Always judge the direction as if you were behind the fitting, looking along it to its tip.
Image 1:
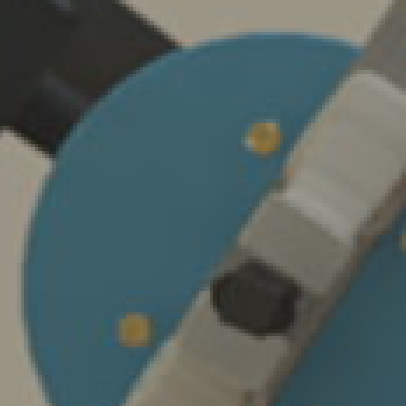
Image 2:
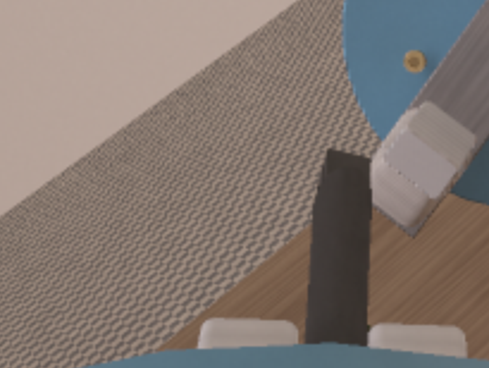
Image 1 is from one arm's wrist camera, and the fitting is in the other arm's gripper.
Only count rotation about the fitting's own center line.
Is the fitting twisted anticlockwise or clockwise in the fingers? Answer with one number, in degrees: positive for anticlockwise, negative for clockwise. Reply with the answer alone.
-12
